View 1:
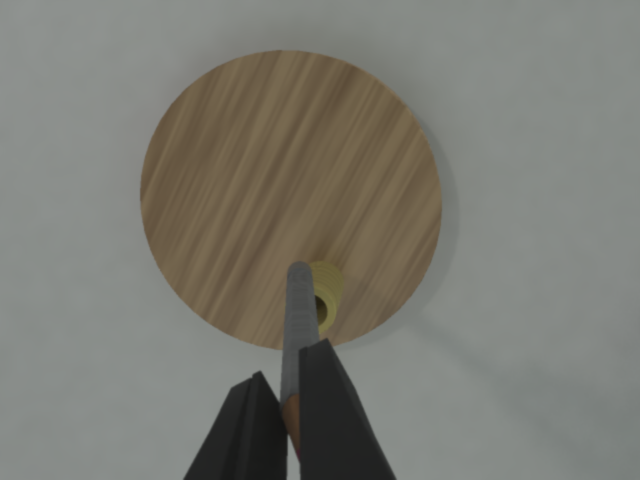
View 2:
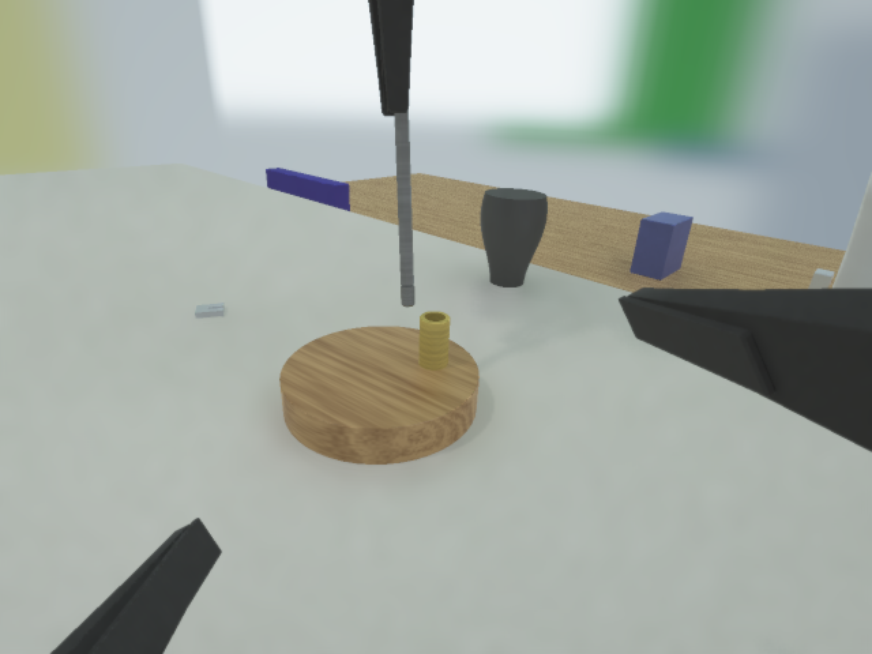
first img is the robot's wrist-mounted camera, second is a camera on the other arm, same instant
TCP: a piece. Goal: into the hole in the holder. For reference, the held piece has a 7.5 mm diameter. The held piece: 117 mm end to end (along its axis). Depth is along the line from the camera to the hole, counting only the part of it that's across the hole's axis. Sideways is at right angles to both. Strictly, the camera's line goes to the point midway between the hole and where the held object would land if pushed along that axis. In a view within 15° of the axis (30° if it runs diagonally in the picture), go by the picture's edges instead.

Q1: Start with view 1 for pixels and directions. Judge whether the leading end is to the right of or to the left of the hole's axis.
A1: left
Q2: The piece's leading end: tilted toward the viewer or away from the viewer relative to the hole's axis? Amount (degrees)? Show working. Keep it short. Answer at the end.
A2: Leading end at [299, 272]
50 mm back along its center line: [300, 319]
If it were straight, that would be at [265, 336]
The difference has a component of 29.1 px toward the viewer
At about 4.01 px/mm, that's 29.1 / 4.01 = 7.3 mm
Its back end leans asin(7.3 / 50) = 8° that way, so its leading end points away from the viewer
So: away, 8 deg
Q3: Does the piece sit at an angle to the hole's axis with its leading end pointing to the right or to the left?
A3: left
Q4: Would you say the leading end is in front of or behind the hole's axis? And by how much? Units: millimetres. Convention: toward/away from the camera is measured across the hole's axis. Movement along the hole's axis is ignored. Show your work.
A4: View 1: leading end at [299, 272], hole at [309, 311]
View 2: leading end at [408, 305], hole at [435, 316]
Let g be the gap along the axis, d the offset away from view 1's camera, and s the offset to the right in view 1
s ≈ -7.9 mm
In view 1 it looks -9.6 mm out along the axis: 0.38 g + 0.92 d + 0.05 s = -9.6
In view 2 it looks 5.4 mm out along the axis: 0.91 g - 0.23 d + 0.35 s = 5.4
Solving: g = 5.8 mm, d = -12.4 mm
So: in front, 12.4 mm
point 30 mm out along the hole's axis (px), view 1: [294, 349]
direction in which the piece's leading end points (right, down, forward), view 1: [-0.04, -0.16, 0.99]
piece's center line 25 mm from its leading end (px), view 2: [406, 259]
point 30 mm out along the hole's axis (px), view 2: [437, 264]
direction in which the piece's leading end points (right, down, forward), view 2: [0.02, 0.97, 0.25]
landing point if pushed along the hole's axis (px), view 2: [408, 315]
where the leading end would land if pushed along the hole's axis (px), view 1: [302, 267]
